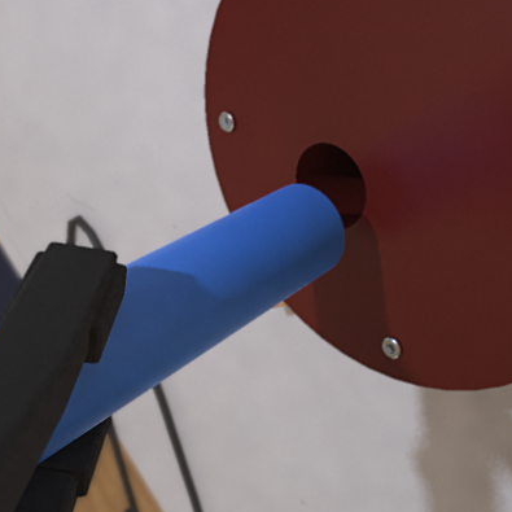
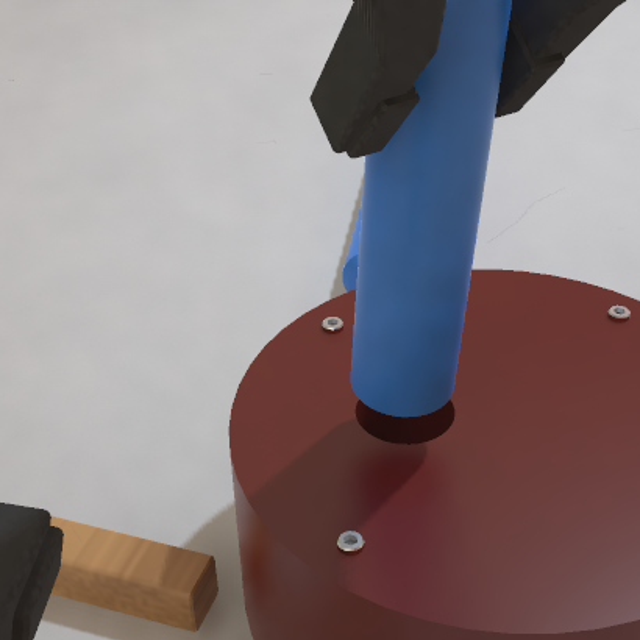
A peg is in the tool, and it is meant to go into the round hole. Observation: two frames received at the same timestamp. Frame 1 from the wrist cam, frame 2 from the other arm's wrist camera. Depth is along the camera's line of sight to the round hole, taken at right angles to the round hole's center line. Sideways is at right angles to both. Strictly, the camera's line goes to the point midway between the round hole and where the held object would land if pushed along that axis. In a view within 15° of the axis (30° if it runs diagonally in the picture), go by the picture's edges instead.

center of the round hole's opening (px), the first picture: (329, 186)
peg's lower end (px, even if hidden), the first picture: (311, 225)
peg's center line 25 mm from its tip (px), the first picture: (227, 273)
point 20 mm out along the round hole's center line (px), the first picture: (263, 215)
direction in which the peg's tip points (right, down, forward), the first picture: [0.55, -0.26, 0.80]
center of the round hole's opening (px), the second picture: (405, 411)
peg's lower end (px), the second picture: (401, 389)
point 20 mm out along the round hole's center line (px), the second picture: (407, 323)
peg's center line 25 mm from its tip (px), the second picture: (413, 275)
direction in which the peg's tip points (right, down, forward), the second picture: [-0.05, 0.74, 0.67]
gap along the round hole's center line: 9.7 mm
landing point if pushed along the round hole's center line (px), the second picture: (400, 430)
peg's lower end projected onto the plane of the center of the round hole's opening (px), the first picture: (341, 210)
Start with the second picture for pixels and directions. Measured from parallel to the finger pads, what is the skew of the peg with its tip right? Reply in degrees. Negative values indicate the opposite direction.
-1
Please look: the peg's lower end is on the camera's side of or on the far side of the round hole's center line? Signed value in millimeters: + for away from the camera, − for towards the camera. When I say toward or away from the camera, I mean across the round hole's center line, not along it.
-5.5
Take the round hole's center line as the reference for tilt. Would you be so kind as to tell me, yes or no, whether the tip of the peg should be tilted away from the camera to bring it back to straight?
No
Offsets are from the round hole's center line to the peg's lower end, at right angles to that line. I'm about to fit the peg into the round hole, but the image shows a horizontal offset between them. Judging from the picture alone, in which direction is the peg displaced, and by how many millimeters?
Left, 0.8 mm.
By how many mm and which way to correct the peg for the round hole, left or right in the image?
0.8 mm right
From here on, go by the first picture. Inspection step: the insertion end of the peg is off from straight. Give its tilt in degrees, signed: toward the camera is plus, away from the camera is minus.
-4°
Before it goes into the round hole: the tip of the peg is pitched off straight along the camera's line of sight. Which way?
Away from the lens
